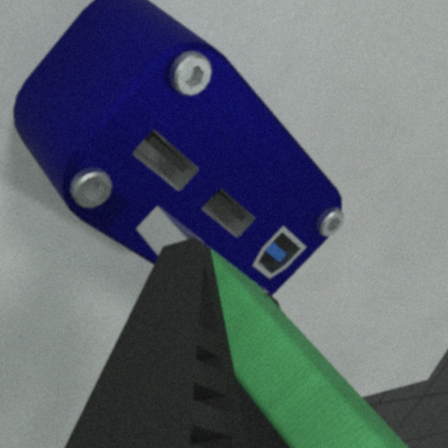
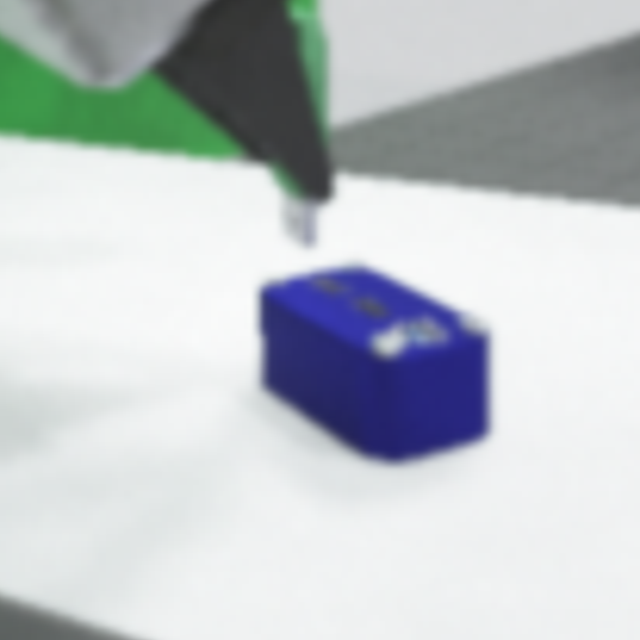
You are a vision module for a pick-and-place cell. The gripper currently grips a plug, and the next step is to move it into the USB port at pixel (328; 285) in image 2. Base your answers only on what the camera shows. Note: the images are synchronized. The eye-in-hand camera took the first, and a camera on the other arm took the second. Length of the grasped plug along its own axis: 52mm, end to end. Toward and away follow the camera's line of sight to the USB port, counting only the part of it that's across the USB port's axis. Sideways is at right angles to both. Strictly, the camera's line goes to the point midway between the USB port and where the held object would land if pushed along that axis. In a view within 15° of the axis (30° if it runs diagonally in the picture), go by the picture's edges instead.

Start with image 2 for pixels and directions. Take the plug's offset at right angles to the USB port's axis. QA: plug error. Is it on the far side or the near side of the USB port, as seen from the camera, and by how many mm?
Near side, 3.1 mm
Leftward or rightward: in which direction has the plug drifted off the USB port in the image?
Leftward
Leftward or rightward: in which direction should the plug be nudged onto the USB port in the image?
Rightward
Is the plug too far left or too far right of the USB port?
left
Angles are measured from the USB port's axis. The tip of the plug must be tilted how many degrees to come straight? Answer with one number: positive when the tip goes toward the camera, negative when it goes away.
+3°
